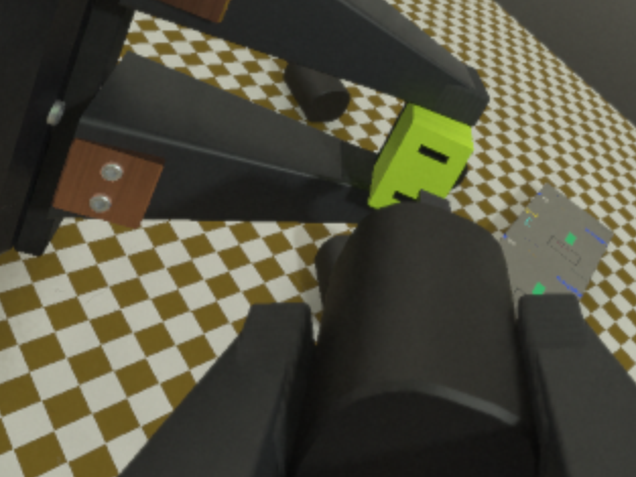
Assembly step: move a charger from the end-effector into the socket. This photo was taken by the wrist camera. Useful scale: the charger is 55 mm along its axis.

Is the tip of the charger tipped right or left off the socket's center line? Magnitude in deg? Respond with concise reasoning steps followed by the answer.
Tip at (418, 222)
50 mm back along its center line: (414, 445)
If it were straight, that would be at (414, 445)
The difference has a component of 0.2 px left
At about 8.06 px/mm, that's 0.2 / 8.06 = 0.0 mm
Its rear end leans asin(0.0 / 50) = 0° that way
Answer: 0 degrees
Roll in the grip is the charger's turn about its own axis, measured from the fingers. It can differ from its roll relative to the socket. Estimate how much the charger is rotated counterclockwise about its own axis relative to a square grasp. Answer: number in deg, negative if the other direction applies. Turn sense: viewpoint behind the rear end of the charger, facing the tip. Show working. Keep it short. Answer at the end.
Across its tip, its midline runs from (404, 216) to (433, 228)
Square in the fingers, that would run from (402, 222) to (435, 221)
So it's rolled about 28° clockwise
Answer: -28
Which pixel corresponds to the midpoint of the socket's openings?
(420, 177)
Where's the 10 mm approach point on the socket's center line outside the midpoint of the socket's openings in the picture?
(419, 201)
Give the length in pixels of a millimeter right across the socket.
4.6
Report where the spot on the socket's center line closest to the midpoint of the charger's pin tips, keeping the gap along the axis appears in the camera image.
(419, 223)
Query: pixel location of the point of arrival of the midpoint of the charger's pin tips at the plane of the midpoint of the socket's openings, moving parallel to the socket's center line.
(419, 176)
